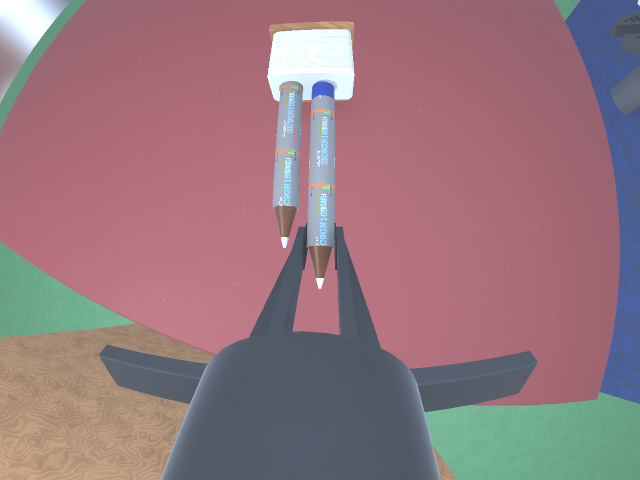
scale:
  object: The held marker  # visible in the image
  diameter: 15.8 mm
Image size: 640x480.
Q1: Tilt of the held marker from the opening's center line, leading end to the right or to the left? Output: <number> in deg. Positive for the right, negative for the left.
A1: 1
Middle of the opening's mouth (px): [325, 87]
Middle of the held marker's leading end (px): [323, 87]
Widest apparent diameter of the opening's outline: 23 px
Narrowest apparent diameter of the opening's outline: 14 px
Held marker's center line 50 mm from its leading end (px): [322, 148]
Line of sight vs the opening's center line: 50 deg
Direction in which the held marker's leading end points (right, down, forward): [0.02, -0.99, 0.17]
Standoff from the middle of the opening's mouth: 0.2 mm
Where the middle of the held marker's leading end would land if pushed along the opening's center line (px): [323, 87]
